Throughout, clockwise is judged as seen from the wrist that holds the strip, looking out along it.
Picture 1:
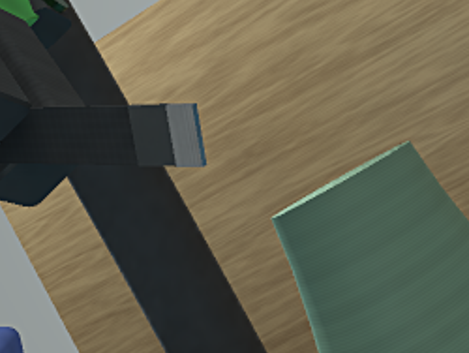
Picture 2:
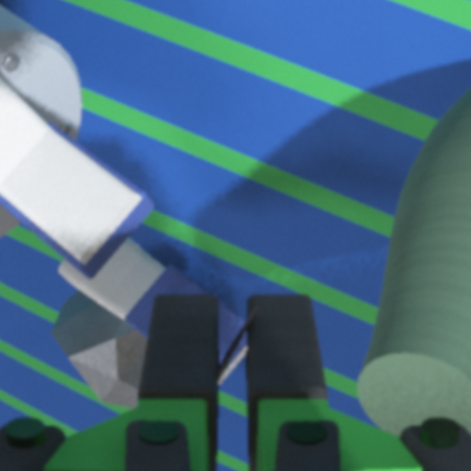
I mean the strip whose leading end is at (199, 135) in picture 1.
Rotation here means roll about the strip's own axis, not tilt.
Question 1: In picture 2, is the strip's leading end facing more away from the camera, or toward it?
Away

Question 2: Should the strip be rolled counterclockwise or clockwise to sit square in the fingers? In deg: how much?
Counterclockwise, 31.5 degrees

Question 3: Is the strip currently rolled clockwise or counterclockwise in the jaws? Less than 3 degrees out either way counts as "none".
Clockwise
